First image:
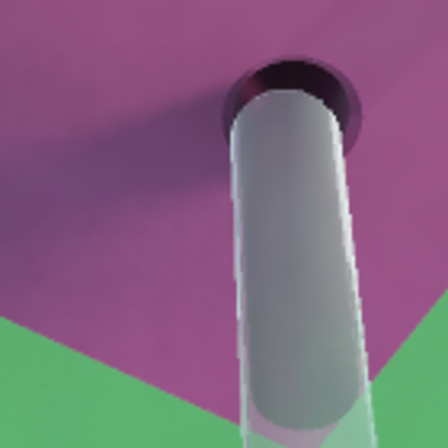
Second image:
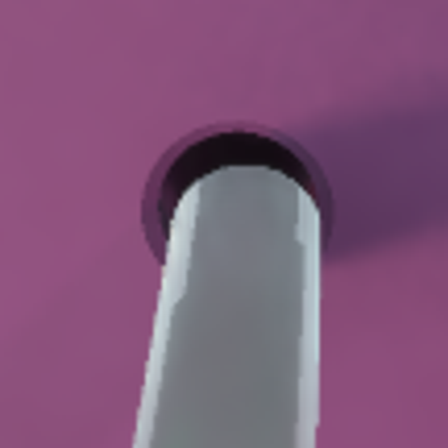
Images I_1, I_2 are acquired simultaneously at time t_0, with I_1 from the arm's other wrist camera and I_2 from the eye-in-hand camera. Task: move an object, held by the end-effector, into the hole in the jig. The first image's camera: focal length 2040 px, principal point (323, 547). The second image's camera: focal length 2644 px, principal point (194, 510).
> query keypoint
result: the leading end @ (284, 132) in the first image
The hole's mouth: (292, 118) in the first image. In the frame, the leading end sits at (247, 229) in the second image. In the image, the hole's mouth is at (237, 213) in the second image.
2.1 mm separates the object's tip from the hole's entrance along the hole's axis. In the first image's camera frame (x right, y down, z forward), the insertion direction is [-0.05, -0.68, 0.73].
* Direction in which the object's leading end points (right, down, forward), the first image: [-0.05, -0.68, 0.73]
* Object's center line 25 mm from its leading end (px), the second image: (227, 427)
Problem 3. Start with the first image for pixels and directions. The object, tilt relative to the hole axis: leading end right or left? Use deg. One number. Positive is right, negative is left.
0.0
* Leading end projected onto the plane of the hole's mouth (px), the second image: (248, 215)
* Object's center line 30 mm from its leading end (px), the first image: (304, 382)
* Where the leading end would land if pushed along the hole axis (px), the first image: (283, 117)
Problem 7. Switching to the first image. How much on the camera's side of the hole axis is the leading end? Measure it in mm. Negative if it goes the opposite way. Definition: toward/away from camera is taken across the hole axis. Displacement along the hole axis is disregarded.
0
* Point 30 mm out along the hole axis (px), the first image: (312, 363)
